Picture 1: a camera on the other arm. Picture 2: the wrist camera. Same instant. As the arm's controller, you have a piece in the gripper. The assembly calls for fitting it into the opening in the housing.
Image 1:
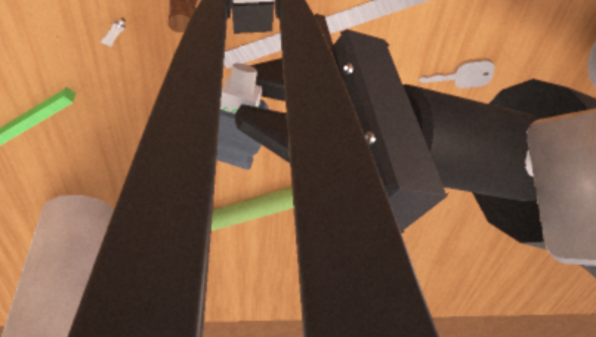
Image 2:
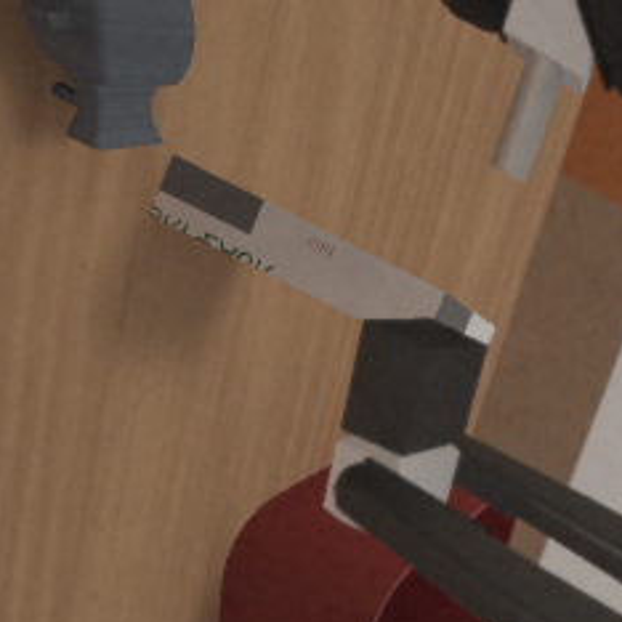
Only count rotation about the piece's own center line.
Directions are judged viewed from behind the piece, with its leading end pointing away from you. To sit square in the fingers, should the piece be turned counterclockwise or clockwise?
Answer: Clockwise
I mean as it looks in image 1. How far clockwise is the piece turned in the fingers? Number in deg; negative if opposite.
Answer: +22.1
